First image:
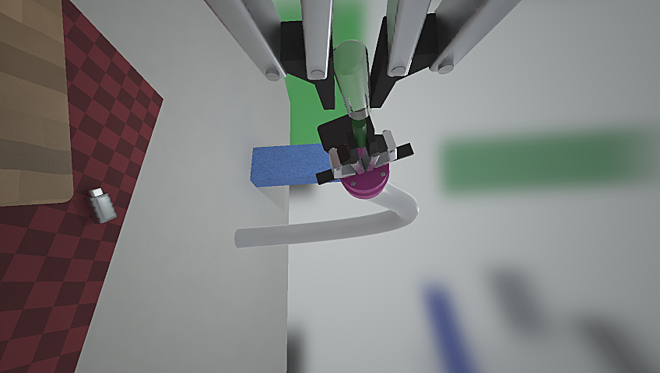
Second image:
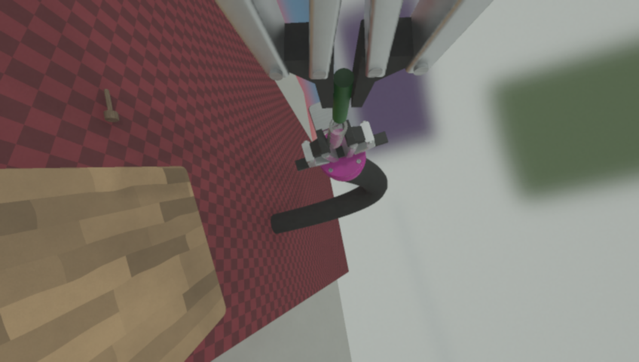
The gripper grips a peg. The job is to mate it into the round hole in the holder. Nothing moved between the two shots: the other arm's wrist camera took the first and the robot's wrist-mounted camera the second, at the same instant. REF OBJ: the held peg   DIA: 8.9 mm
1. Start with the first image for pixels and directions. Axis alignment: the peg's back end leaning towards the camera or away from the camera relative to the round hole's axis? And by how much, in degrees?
towards, 2 degrees

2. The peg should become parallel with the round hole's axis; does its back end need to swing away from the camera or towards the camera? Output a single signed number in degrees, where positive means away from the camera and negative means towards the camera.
2

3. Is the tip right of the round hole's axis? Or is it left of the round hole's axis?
left

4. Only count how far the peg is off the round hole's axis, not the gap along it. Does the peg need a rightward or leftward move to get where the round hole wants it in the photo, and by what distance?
Rightward, 2.0 mm

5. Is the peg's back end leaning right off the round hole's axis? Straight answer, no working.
no

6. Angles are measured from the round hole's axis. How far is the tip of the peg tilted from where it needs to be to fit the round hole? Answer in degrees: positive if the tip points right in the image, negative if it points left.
+4°

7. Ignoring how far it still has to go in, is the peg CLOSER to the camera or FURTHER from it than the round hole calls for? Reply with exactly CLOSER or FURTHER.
FURTHER

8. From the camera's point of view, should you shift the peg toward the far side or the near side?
The near side
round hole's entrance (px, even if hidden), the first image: (359, 107)
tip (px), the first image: (358, 121)
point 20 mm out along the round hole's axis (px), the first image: (362, 122)
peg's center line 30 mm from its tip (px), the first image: (360, 139)
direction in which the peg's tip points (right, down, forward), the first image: [-0.17, -0.15, -0.97]
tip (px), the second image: (339, 116)
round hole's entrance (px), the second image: (338, 126)
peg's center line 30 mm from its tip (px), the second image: (342, 89)
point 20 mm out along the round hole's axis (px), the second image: (341, 114)
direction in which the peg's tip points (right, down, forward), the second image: [0.05, 0.12, 0.99]
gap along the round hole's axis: 2.37 cm
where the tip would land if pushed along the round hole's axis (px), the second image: (335, 129)
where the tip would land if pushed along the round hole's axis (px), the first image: (354, 104)
